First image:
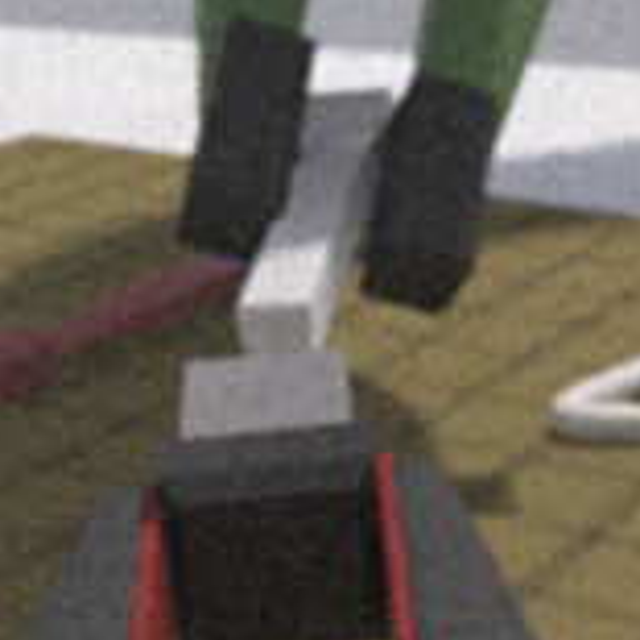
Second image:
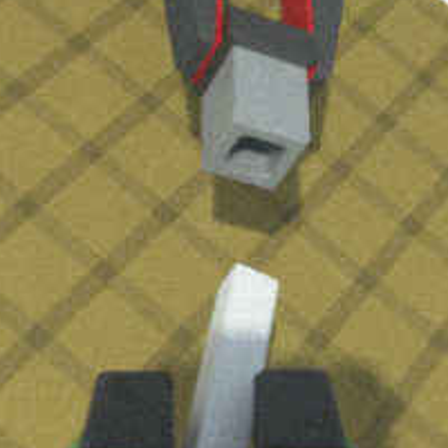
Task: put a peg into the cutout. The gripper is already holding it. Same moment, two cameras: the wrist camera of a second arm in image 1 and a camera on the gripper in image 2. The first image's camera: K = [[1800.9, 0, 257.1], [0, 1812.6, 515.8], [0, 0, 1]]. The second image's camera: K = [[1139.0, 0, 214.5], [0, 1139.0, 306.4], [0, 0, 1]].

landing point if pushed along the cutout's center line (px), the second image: x=248, y=163
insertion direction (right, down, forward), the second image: [0.01, -0.83, 0.56]
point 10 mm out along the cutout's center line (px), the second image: x=254, y=205

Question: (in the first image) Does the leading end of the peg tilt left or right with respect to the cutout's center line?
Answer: left

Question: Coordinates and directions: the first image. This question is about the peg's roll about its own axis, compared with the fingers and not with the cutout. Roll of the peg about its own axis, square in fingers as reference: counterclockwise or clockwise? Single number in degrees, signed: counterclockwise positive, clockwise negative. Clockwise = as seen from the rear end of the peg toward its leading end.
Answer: -25
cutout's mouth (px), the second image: x=254, y=157

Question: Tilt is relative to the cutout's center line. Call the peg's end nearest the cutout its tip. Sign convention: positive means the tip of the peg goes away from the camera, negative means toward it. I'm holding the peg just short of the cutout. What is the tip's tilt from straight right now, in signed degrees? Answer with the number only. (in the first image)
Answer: 6
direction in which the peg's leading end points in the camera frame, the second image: [0.17, -0.72, 0.67]
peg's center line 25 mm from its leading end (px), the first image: x=317, y=229
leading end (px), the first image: x=275, y=337
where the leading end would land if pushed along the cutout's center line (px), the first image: x=278, y=443
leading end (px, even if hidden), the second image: x=248, y=284

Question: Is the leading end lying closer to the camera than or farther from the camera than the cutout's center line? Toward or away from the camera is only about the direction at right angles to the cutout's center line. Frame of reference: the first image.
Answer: farther

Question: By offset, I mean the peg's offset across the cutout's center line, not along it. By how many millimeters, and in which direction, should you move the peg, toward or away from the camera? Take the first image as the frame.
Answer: 1.8 mm toward the camera
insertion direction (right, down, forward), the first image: [0.00, 0.47, -0.88]
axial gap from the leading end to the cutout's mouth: 23.9 mm
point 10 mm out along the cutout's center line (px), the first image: x=272, y=377
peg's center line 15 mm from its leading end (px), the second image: x=233, y=358
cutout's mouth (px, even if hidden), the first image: x=273, y=424

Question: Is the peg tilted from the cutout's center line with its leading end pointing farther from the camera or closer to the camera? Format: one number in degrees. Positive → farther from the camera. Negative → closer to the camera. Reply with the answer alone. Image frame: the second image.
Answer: +9

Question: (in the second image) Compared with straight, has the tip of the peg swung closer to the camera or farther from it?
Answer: farther

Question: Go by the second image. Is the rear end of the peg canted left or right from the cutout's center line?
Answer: left

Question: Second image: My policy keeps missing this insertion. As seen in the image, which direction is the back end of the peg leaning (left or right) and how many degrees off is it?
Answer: Left, 9 degrees
